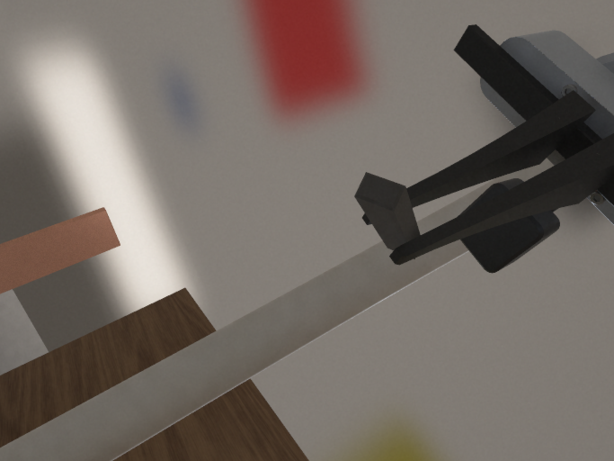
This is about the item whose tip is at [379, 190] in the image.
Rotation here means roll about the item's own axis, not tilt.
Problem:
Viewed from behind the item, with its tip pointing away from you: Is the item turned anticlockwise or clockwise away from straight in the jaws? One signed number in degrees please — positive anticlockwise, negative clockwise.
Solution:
-31.0
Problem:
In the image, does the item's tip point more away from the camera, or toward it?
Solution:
Toward
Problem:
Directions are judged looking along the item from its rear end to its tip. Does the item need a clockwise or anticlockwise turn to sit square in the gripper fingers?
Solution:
Anticlockwise
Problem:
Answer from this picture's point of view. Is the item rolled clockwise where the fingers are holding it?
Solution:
No
